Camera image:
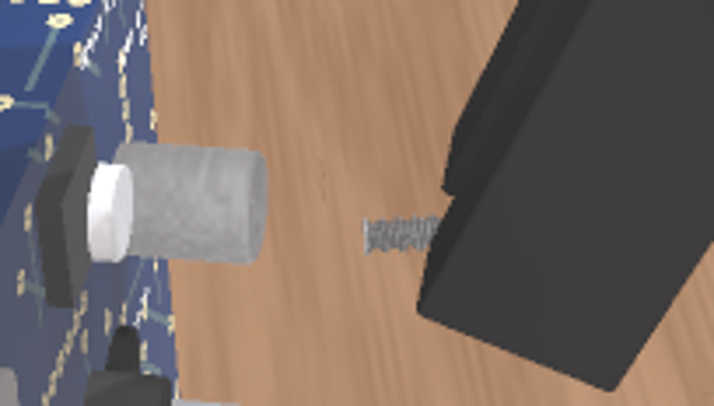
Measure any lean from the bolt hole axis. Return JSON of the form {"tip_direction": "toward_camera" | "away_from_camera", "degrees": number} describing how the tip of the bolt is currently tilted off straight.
{"tip_direction": "toward_camera", "degrees": 9}
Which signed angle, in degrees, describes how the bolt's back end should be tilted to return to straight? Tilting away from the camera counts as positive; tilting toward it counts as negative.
-9°
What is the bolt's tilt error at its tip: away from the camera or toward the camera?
The tip is off by 9° toward the camera.
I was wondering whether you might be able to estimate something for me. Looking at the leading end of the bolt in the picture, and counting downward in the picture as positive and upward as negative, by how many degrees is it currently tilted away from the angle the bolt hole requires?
+8°
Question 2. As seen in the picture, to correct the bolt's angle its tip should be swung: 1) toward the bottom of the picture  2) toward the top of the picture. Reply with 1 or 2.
2
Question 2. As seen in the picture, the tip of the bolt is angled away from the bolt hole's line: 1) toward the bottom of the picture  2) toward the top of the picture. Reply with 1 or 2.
1
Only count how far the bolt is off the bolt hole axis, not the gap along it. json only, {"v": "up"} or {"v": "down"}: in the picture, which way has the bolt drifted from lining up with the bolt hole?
{"v": "down"}
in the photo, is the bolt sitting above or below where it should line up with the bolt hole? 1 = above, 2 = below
2
